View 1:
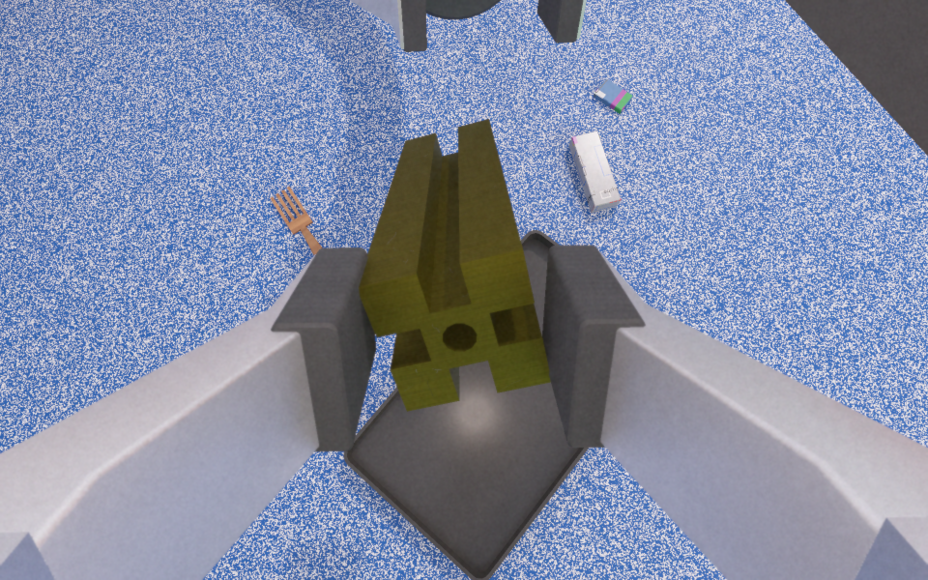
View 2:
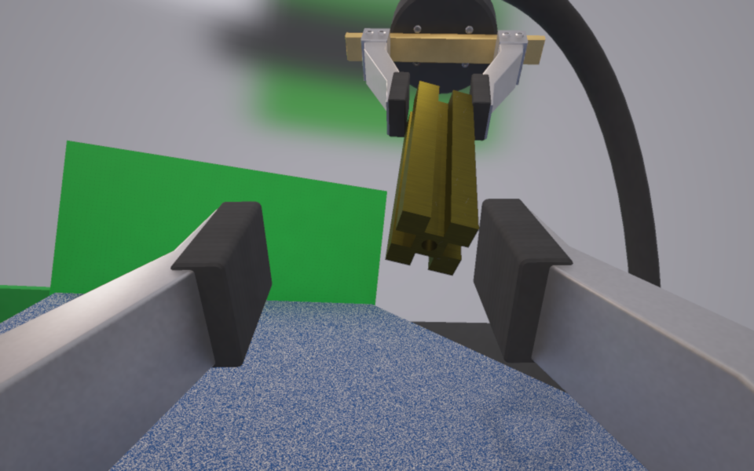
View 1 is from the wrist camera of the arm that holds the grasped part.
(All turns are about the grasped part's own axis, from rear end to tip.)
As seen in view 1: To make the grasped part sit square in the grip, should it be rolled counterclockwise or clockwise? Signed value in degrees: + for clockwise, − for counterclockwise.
+14.0

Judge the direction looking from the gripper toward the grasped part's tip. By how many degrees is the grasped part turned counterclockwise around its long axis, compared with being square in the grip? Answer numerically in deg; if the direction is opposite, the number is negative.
+14.0

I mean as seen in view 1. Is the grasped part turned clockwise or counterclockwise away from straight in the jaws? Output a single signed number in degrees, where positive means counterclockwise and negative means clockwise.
+14.0
